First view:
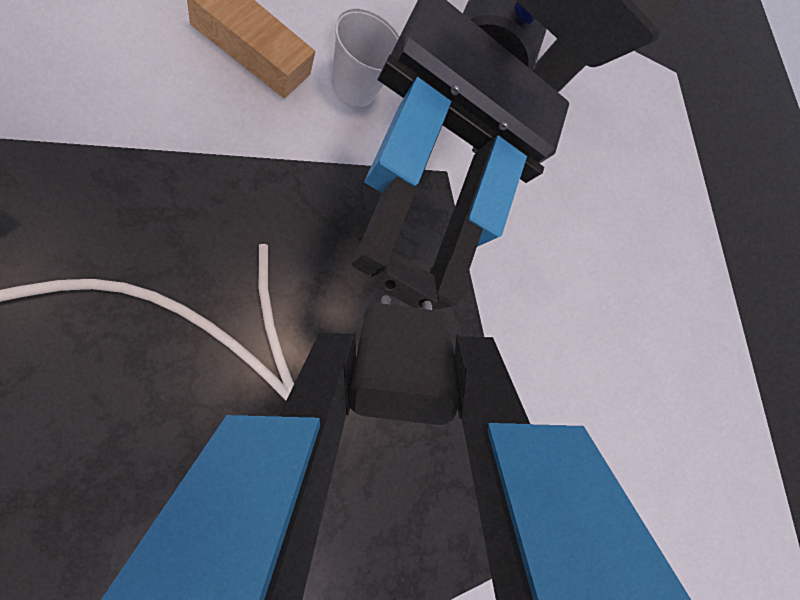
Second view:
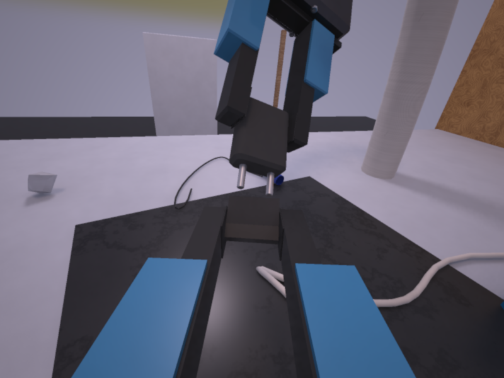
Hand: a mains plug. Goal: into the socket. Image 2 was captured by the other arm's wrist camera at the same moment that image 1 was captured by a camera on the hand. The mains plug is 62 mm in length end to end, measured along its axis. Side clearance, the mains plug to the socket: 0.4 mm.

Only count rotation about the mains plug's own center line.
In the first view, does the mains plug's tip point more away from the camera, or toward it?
Away
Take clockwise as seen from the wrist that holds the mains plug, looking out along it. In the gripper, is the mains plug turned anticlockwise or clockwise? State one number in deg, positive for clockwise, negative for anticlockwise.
7
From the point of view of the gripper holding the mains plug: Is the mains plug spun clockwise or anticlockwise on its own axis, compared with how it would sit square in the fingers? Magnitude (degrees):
7° clockwise
